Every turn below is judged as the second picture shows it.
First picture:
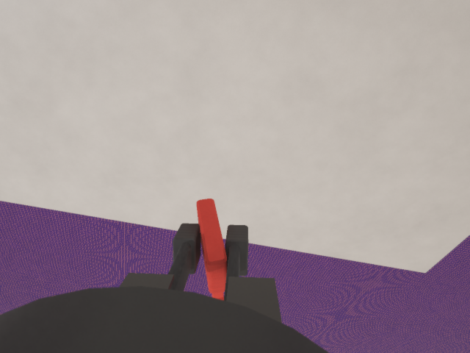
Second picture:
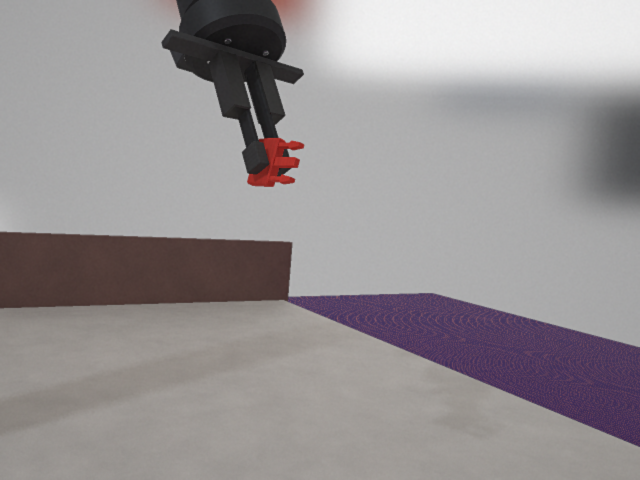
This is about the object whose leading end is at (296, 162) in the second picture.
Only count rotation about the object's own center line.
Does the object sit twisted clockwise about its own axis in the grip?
yes
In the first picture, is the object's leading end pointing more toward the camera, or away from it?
away
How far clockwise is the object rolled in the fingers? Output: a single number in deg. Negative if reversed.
14
